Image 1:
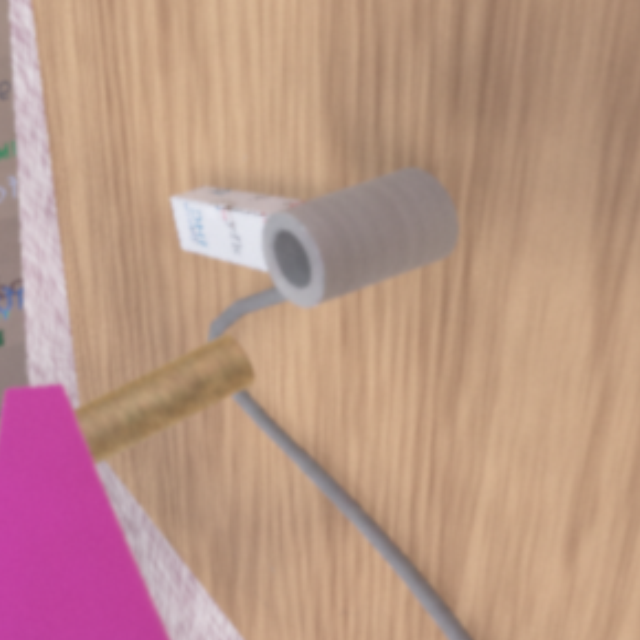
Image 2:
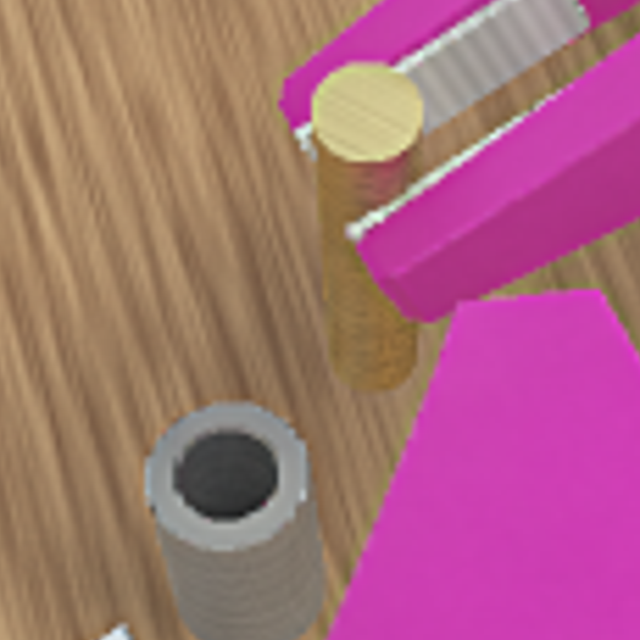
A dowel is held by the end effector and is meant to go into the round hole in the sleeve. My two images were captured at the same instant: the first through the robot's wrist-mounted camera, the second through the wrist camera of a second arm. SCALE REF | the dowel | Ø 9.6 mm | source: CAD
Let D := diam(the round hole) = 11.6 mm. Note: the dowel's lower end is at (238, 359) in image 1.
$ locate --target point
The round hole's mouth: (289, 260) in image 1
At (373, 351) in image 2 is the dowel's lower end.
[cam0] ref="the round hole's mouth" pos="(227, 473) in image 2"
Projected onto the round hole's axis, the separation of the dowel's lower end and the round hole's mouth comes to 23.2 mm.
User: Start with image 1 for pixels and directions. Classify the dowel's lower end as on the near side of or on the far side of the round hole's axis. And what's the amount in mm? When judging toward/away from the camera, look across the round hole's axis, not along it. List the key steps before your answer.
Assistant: Image 1: tip at (238, 359), round hole at (289, 260)
Image 2: tip at (373, 351), round hole at (227, 473)
Let g be the gap along the axis, d the offset away from image 1's camera, and s the offset downward in image 1
s ≈ 13.3 mm
In image 1 it looks 13.8 mm out along the axis: 0.86 g + 0.51 d - 0.02 s = 13.8
In image 2 it looks 9.5 mm out along the axis: 0.48 g - 0.6 d - 0.64 s = 9.5
Solving: g = 23.2 mm, d = -11.5 mm
=> Near side, 11.5 mm
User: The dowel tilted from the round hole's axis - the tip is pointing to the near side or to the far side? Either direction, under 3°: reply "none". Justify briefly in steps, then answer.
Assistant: If it were straight, the dowel would be seen about 64° from end-on
It's seen about 70° from end-on
Its back end leans 70 - 64 = 6° to the far side, so its tip points to the near side
=> Near side
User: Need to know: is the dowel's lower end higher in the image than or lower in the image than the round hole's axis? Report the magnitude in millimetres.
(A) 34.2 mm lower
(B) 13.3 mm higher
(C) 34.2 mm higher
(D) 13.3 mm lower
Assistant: D
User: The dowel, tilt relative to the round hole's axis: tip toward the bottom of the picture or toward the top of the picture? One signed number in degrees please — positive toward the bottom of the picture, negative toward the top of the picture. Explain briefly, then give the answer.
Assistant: Tip at (238, 359)
20 mm back along its center line: (135, 411)
If it were straight, that would be at (134, 398)
The difference has a component of 13.3 px toward the bottom of the picture
At about 6.16 px/mm, that's 13.3 / 6.16 = 2.2 mm
Its back end leans asin(2.2 / 20) = 6° that way, so its tip points toward the top of the picture
=> -6
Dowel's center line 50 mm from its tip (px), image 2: (367, 128)
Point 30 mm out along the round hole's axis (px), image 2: (199, 338)
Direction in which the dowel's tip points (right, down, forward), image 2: [0.00, 0.37, 0.93]
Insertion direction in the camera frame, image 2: [0.03, 0.50, 0.86]
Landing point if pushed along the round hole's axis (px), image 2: (381, 454)
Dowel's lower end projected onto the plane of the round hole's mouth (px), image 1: (352, 316)
